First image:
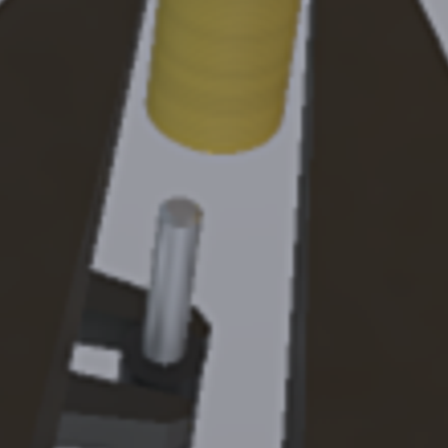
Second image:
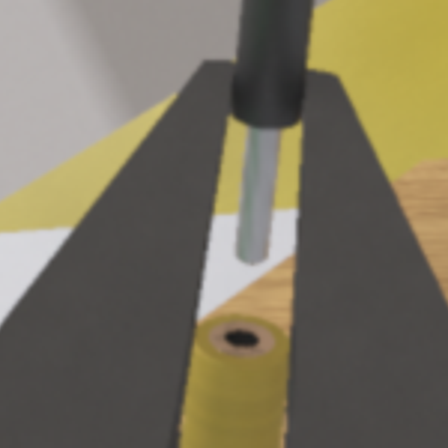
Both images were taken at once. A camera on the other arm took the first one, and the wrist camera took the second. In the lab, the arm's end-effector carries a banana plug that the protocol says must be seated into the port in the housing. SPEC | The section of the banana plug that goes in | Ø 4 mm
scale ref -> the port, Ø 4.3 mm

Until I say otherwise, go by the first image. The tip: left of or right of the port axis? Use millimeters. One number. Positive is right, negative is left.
-2
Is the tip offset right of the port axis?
no
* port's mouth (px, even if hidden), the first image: (214, 111)
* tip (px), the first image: (181, 207)
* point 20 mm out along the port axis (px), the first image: (191, 280)
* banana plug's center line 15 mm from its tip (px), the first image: (165, 328)
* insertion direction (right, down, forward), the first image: [0.10, -0.86, -0.50]
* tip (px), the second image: (250, 259)
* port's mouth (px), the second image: (241, 339)
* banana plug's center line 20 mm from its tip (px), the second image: (267, 98)
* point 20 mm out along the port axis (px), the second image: (257, 186)
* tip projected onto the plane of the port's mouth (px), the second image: (241, 347)
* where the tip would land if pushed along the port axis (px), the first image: (194, 106)
